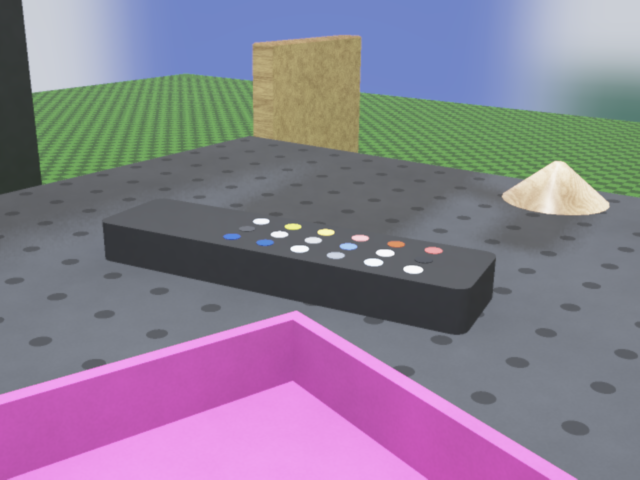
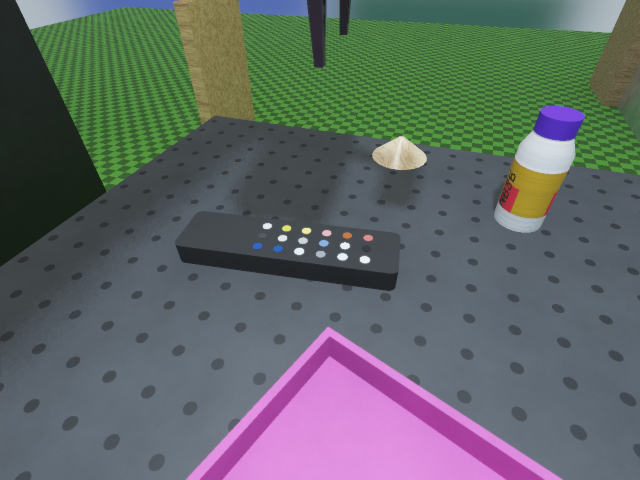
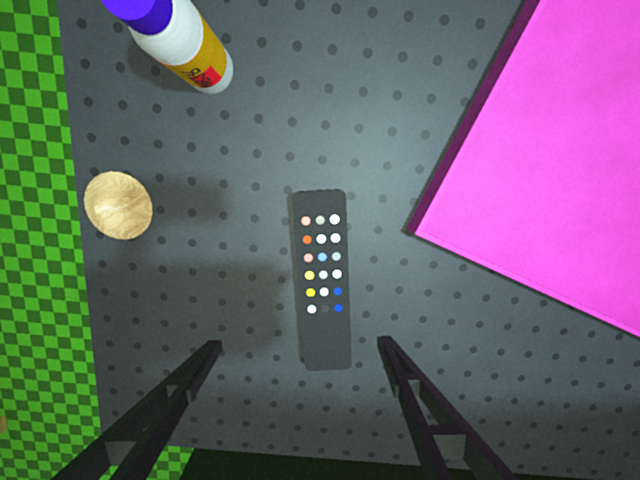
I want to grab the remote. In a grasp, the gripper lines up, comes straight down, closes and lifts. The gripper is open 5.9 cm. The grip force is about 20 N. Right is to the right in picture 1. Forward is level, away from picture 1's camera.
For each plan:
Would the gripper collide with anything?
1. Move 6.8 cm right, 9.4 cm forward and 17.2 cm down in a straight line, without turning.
Yes
